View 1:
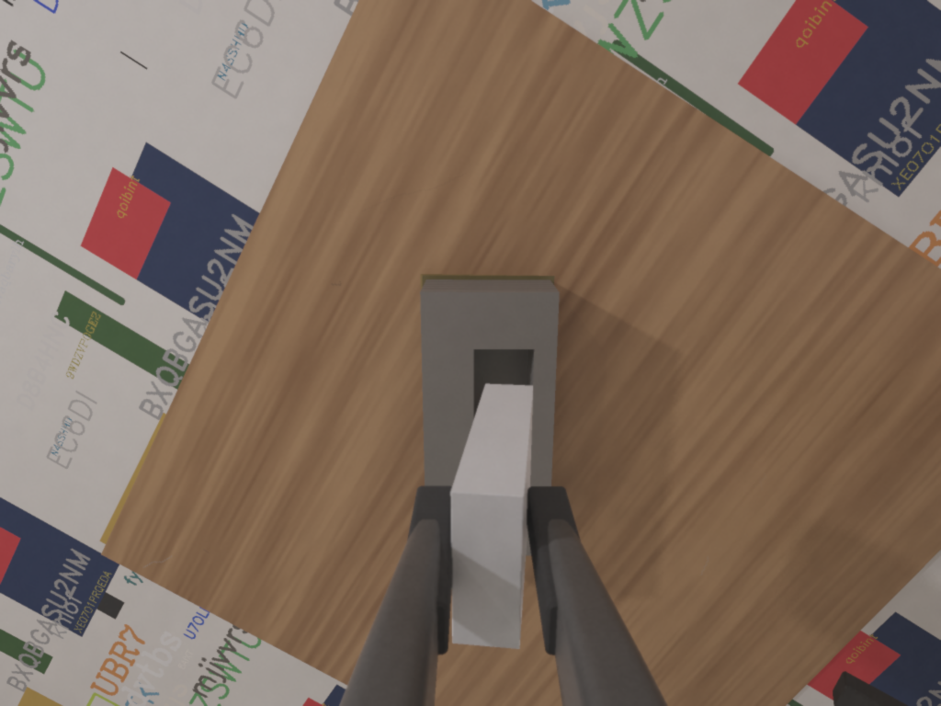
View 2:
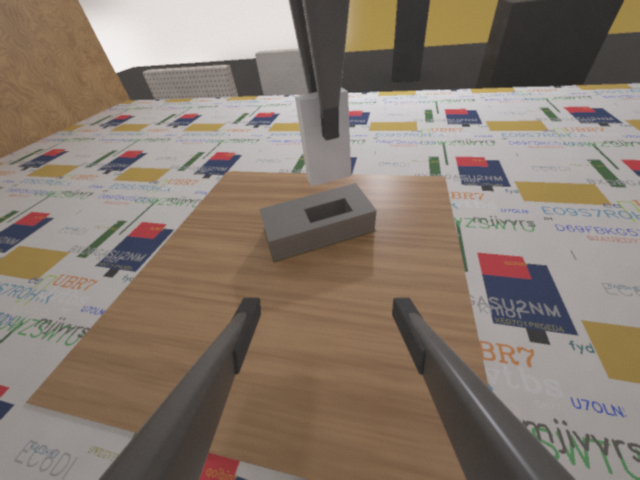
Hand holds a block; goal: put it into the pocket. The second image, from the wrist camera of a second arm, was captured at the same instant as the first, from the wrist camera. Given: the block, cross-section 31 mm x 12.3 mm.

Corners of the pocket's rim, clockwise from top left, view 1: (473, 349), (534, 349), (530, 460), (473, 460)
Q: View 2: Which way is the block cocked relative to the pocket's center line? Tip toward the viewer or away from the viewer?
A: Toward
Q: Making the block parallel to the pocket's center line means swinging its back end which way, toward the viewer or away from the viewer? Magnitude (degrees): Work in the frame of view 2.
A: Toward, 6.4 deg
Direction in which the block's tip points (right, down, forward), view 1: [0.12, -0.28, 0.95]
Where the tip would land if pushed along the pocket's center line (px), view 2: (330, 209)
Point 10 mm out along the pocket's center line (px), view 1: (504, 418)
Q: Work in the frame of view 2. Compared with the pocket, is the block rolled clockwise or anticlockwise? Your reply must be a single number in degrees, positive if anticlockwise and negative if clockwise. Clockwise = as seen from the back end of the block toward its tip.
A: 0.0
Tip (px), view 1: (508, 439)
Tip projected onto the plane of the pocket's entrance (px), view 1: (503, 399)
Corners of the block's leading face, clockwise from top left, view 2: (307, 179), (345, 169), (351, 176), (311, 186)
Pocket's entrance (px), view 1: (502, 406)
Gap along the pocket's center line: 31.2 mm
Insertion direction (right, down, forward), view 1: [0.00, -0.28, 0.96]
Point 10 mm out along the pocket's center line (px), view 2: (327, 200)
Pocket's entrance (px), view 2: (328, 210)
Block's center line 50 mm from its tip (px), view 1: (490, 547)
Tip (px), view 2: (329, 177)
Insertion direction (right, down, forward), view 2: [0.07, 0.68, 0.73]
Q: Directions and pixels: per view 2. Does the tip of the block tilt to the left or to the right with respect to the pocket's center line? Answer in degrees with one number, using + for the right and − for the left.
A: +1.9
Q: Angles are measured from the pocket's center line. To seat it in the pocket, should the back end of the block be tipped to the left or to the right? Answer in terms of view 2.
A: right
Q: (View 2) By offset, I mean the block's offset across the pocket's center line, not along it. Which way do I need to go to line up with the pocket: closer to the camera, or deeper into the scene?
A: Closer to the camera.
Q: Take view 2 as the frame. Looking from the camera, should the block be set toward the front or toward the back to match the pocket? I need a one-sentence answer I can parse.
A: It should be set toward the front.
